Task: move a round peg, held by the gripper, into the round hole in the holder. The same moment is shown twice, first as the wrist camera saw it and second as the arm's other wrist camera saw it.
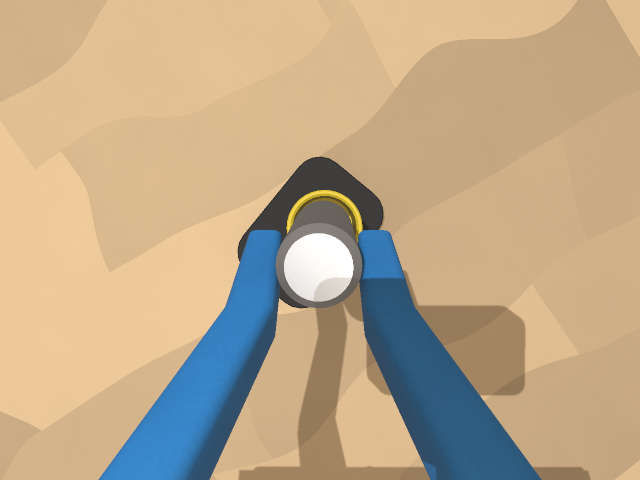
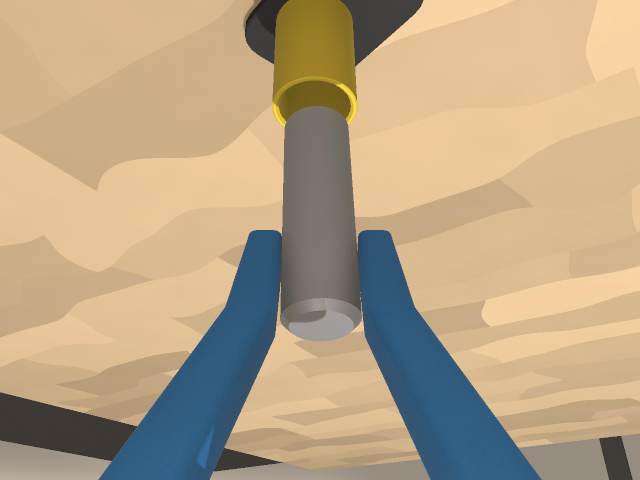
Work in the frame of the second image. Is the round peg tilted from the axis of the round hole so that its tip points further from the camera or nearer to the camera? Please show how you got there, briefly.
Tip at (316, 126)
50 mm back along its center line: (319, 265)
If it were straight, that would be at (317, 274)
The difference has a component of 9.0 px nearer to the camera
At about 1.84 px/mm, that's 9.0 / 1.84 = 4.9 mm
Its back end leans asin(4.9 / 50) = 6° that way, so its tip points further from the camera
Answer: further
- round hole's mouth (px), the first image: (324, 228)
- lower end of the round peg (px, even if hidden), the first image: (323, 228)
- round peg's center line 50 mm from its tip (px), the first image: (320, 254)
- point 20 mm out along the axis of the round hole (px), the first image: (324, 229)
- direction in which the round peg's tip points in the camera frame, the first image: [0.02, -0.14, 0.99]
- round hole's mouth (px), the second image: (314, 109)
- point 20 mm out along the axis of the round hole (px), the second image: (315, 160)
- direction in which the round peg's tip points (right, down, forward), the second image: [-0.02, -0.81, 0.59]
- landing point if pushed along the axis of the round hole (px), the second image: (316, 108)
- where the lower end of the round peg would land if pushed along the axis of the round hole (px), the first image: (323, 228)
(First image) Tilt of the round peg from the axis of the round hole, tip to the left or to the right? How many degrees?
right, 1 degree
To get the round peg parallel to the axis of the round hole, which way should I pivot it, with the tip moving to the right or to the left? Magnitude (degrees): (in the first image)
left, 1 degree
